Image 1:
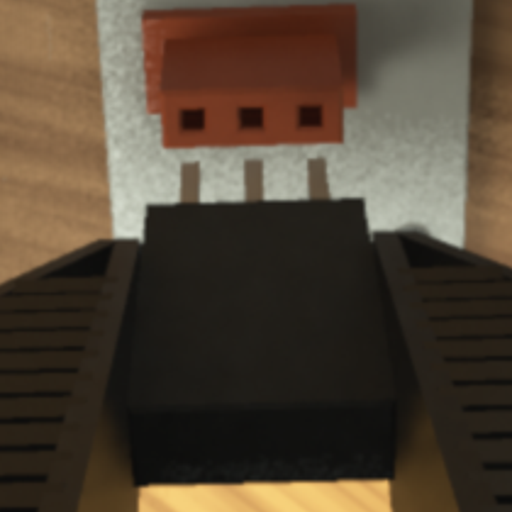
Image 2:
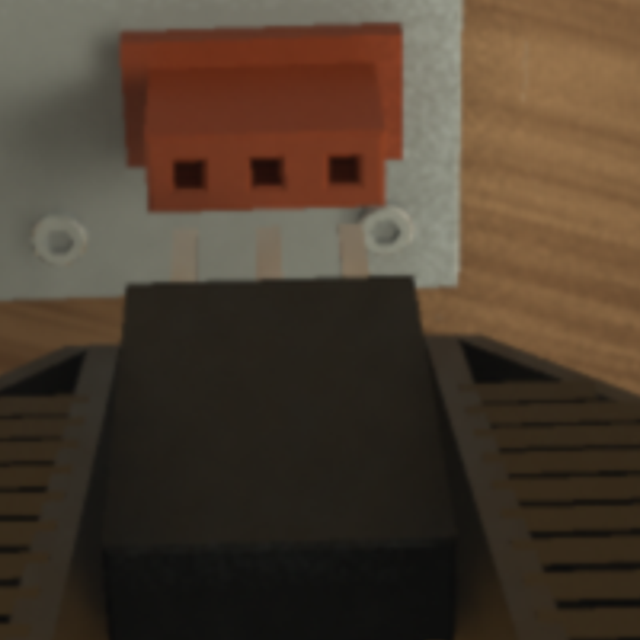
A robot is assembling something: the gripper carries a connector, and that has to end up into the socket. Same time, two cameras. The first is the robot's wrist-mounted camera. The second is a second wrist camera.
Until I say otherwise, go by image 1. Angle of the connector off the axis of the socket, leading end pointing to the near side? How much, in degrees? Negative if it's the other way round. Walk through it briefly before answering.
Leading end at [253, 168]
30 mm back along its center line: [260, 377]
If it were straight, that would be at [259, 376]
The difference has a component of 0.7 px to the far side
At about 12.89 px/mm, that's 0.7 / 12.89 = 0.1 mm
Its rear end leans asin(0.1 / 30) = 0° that way
=> 0
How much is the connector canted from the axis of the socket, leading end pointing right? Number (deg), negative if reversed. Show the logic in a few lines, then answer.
Leading end at [253, 168]
30 mm back along its center line: [260, 377]
If it were straight, that would be at [259, 376]
The difference has a component of 0.6 px right
At about 15.39 px/mm, that's 0.6 / 15.39 = 0.0 mm
Its rear end leans asin(0.0 / 30) = 0° that way
=> 0
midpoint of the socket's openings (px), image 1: [252, 119]
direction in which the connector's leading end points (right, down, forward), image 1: [0.01, -0.44, 0.90]
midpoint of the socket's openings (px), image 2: [265, 174]
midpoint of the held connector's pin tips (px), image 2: [268, 237]
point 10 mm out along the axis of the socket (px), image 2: [268, 243]
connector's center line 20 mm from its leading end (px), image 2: [273, 404]
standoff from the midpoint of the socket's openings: 9.3 mm
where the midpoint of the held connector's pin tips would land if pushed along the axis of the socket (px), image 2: [266, 174]
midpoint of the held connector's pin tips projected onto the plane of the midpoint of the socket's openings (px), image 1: [252, 119]
